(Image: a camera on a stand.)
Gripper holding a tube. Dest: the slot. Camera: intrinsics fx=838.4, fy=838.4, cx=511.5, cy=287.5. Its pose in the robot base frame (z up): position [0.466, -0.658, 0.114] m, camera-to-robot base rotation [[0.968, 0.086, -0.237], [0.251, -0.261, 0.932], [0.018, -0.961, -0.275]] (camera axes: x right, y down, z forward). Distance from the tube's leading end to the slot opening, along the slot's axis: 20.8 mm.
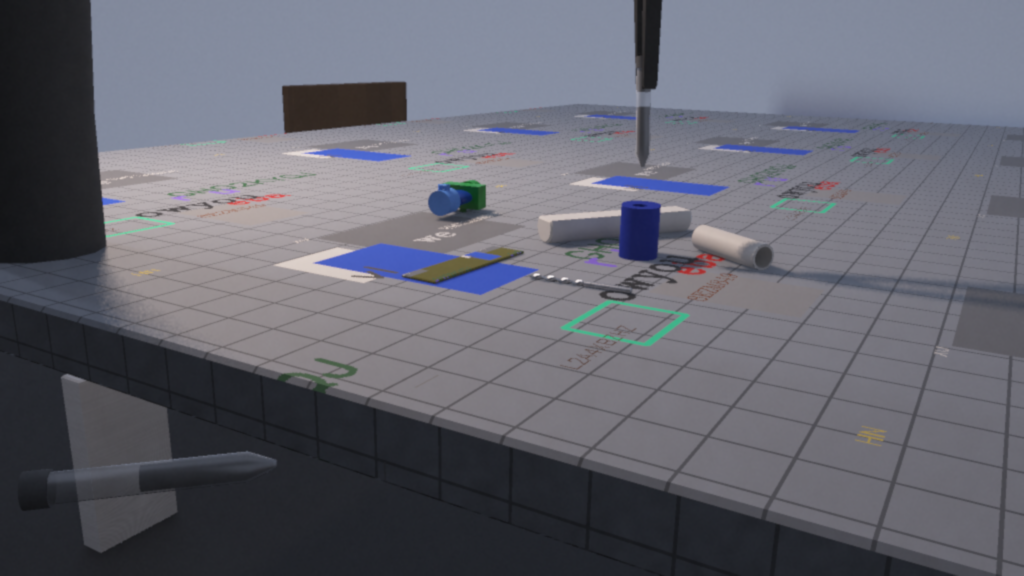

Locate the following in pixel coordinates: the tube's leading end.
[642, 168]

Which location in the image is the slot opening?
[640, 205]

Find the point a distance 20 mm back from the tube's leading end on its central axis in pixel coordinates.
[643, 132]

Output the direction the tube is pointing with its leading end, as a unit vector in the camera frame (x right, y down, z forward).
[0.00, 0.99, 0.10]

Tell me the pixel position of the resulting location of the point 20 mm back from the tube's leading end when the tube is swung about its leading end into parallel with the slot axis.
[644, 132]

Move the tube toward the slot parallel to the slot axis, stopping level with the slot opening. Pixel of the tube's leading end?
[640, 205]

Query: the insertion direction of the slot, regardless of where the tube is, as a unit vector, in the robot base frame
[0.00, 0.00, -1.00]

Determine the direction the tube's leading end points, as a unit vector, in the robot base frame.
[0.06, -0.16, -0.98]

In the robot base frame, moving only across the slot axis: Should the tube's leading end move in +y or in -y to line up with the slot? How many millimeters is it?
Hard to tell from this view: somewhere between 4.0 mm -y and 8.0 mm +y. A closer look or another angle would help.

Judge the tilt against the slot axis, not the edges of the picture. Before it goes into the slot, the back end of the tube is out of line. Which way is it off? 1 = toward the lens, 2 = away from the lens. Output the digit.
2

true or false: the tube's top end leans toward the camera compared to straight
false

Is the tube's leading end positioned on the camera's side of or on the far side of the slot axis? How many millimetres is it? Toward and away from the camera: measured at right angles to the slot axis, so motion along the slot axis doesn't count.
Hard to tell from this view: somewhere between 7.0 mm to the camera's side and 7.0 mm to the far side. A closer look or another angle would help.

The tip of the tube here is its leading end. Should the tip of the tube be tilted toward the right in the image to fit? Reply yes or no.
no

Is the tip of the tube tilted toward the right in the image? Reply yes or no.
yes
